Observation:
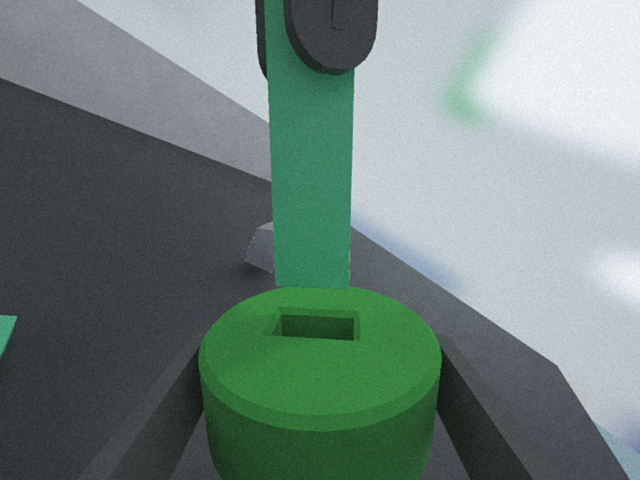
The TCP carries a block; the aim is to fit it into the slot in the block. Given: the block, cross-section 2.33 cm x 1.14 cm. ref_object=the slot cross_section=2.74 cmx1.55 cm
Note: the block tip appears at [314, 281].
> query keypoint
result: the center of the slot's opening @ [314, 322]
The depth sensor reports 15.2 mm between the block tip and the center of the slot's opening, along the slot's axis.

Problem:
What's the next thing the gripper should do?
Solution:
It's lined up and straight, so slide it straight in.
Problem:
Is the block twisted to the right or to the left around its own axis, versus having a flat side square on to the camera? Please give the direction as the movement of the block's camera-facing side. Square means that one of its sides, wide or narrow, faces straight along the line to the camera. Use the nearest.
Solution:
Left
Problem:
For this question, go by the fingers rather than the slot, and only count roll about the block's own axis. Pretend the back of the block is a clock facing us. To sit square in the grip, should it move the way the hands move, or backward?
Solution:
It should move backward, 32°.
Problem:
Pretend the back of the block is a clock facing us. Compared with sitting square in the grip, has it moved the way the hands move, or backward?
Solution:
It has moved the way the hands move, 32°.
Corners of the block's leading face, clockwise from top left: [283, 273], [349, 276], [348, 289], [275, 286]
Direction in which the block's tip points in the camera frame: [0.00, 0.97, 0.24]
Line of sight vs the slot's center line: 60°
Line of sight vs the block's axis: 68°
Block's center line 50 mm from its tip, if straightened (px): [312, 120]
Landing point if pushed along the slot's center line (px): [314, 322]
